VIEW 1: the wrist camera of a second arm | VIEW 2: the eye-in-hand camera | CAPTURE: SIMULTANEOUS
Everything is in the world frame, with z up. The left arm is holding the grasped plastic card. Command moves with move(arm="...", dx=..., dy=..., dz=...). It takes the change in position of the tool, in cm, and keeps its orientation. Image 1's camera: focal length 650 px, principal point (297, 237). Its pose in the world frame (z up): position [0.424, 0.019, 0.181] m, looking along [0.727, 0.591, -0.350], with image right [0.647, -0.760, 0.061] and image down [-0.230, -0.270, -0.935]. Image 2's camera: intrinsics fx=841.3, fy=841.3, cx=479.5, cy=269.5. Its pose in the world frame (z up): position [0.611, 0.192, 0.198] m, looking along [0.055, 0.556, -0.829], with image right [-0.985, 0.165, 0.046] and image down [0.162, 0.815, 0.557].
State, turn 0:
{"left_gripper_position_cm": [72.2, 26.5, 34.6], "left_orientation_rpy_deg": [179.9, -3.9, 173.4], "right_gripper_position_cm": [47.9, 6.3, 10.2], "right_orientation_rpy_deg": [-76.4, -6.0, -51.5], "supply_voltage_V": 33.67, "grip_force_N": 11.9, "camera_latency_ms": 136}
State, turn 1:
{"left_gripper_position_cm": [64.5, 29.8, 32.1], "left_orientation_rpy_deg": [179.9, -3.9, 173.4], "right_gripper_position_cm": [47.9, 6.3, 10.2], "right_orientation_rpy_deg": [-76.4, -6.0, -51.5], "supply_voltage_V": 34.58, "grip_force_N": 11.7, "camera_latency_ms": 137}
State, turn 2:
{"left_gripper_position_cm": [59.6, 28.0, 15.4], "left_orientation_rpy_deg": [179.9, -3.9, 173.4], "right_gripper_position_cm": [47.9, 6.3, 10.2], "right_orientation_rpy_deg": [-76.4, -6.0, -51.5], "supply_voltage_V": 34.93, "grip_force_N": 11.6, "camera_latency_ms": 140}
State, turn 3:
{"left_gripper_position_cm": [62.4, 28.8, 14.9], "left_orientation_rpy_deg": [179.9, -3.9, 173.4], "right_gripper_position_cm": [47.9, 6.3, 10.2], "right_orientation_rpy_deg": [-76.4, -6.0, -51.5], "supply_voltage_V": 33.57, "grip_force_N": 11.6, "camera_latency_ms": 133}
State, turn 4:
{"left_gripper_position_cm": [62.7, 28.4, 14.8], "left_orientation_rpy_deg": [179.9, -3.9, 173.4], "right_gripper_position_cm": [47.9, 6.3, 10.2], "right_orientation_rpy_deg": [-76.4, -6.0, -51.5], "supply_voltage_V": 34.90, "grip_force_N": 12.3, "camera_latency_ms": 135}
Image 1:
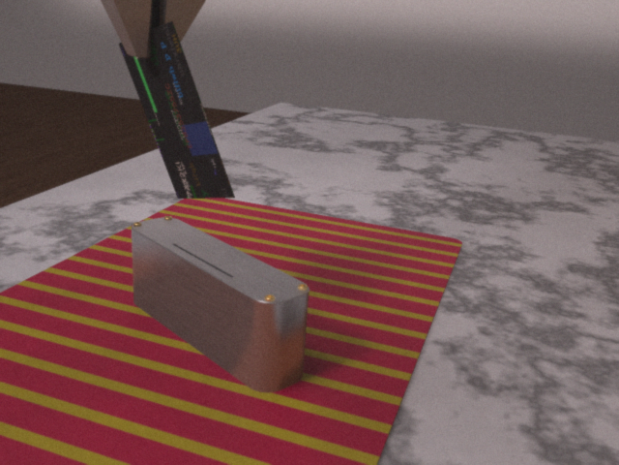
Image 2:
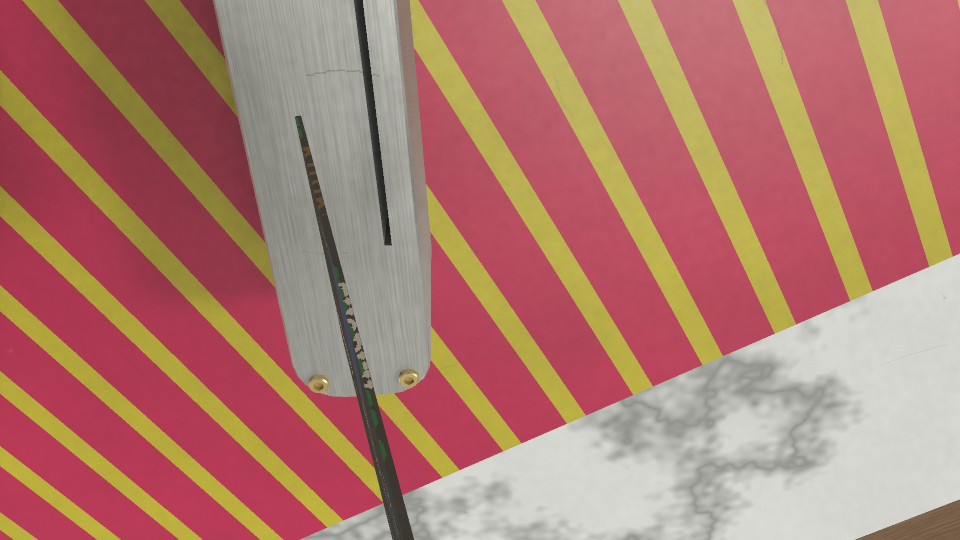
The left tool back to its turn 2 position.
move(arm="left", dx=-3.1, dy=-0.4, dz=0.6)

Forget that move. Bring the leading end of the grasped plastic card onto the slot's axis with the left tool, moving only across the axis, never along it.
move(arm="left", dx=-0.8, dy=-0.6, dz=0.0)
